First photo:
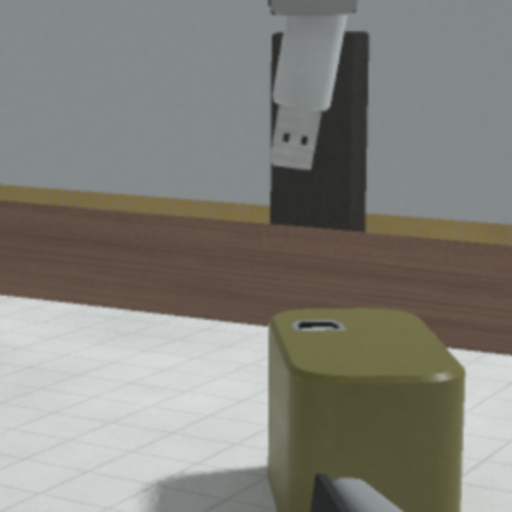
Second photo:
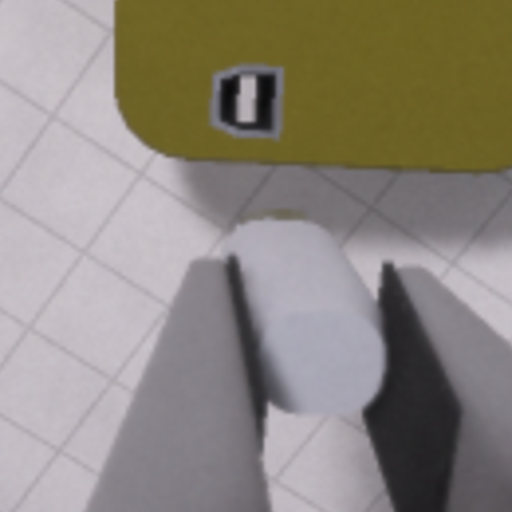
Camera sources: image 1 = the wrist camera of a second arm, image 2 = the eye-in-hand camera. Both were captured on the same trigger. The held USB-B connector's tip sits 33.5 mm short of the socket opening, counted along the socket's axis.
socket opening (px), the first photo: (317, 325)
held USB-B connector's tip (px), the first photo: (289, 164)
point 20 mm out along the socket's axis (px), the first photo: (319, 228)
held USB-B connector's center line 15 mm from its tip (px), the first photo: (303, 88)
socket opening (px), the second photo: (246, 101)
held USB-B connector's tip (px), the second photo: (267, 242)
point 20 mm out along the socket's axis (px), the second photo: (243, 148)
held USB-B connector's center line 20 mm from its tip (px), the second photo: (289, 291)
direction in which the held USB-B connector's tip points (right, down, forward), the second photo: [-0.11, -0.15, 0.98]
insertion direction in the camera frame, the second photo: [0.00, -0.30, 0.95]
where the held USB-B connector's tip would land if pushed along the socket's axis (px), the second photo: (268, 147)
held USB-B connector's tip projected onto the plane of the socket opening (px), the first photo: (287, 329)
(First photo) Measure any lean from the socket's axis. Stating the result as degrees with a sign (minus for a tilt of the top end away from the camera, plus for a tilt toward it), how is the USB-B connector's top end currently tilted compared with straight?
+5°
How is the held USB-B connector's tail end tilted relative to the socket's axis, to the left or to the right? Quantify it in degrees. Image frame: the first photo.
10° right
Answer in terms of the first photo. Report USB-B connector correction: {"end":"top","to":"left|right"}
{"end":"top","to":"left"}
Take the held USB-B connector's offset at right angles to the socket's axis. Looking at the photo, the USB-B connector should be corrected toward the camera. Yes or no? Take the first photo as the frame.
No
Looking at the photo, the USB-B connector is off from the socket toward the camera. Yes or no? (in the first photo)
Yes
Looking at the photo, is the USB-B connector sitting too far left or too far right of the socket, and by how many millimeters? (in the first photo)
Too far left, 6.1 mm
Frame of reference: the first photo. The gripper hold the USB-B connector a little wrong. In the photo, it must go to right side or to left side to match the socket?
Right side
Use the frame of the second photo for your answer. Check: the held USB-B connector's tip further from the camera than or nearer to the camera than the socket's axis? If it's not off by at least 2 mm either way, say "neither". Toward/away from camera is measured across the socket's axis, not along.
further
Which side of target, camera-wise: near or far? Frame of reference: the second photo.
Far.
